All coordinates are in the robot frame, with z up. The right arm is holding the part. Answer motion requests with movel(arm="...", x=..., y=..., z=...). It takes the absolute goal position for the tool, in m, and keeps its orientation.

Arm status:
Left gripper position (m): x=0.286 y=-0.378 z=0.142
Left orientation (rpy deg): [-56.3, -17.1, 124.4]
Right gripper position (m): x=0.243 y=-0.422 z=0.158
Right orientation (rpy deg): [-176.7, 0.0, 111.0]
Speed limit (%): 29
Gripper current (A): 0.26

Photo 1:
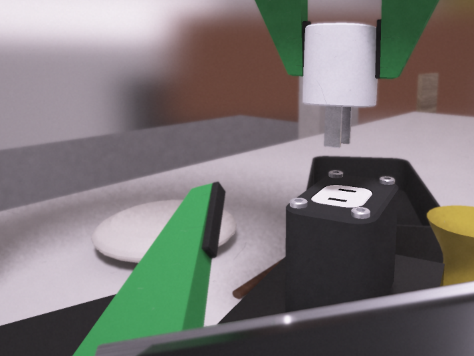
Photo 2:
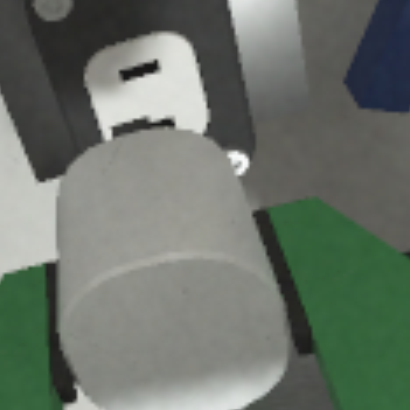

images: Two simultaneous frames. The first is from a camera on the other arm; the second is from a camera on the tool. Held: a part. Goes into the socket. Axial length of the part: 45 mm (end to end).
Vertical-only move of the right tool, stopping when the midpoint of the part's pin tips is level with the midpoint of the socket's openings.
movel(arm="right", x=0.243, y=-0.422, z=0.139)
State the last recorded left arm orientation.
[-56.3, -17.1, 124.4]
